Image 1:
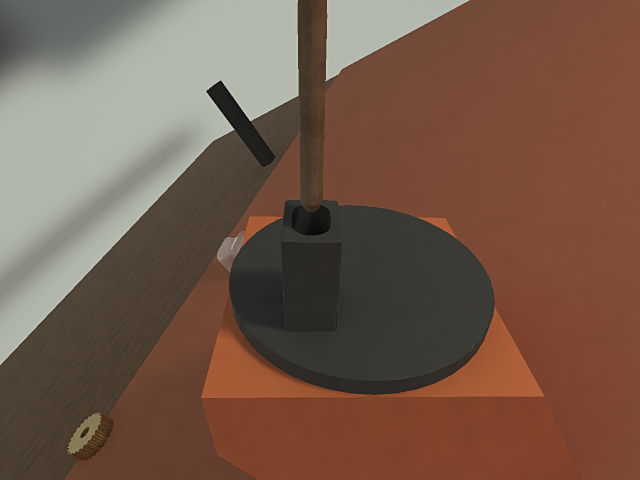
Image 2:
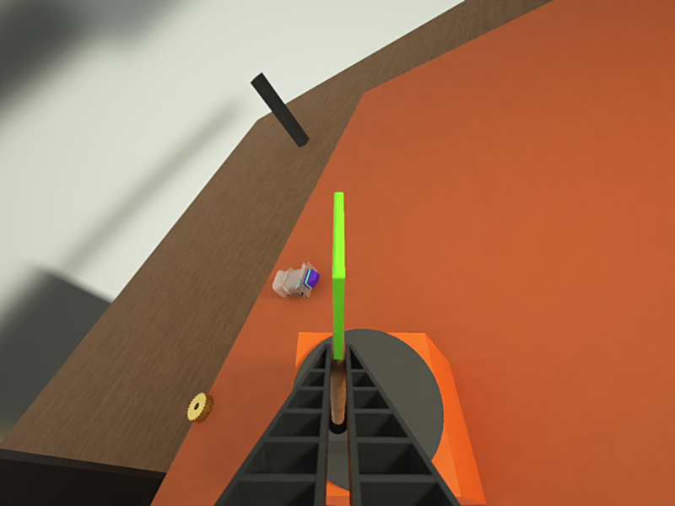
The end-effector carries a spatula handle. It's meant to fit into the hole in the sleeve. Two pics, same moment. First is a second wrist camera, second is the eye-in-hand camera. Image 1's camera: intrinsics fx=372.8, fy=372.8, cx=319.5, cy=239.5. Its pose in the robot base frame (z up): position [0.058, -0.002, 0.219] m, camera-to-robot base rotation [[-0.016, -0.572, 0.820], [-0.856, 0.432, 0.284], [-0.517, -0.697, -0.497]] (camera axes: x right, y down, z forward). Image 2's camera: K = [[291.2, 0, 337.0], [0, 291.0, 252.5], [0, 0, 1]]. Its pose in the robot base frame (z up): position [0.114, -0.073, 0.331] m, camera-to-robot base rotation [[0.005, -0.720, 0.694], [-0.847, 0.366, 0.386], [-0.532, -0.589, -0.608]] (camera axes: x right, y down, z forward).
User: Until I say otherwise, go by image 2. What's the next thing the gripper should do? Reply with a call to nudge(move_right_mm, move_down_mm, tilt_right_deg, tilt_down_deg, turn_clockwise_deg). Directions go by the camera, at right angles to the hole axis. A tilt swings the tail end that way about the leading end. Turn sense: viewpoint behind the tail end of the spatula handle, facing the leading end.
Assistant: nudge(0.0, 0.0, 0, 0, 0)

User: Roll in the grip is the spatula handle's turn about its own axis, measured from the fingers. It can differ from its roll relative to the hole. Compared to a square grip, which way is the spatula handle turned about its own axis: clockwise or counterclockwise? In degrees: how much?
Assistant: 0°
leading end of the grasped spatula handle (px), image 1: [311, 205]
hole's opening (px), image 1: [311, 218]
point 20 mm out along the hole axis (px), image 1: [311, 163]
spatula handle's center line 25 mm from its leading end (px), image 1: [311, 131]
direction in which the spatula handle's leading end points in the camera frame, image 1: [-0.02, 0.82, 0.57]
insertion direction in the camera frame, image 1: [-0.02, 0.82, 0.57]
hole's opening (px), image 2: [338, 415]
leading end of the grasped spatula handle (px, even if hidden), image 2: [338, 412]
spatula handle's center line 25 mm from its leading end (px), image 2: [338, 399]
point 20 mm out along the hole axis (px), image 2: [338, 405]
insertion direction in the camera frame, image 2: [0.00, 0.69, 0.72]
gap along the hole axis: 5 mm
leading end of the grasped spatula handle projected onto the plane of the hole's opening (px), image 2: [338, 415]
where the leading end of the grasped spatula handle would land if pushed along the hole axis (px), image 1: [311, 218]
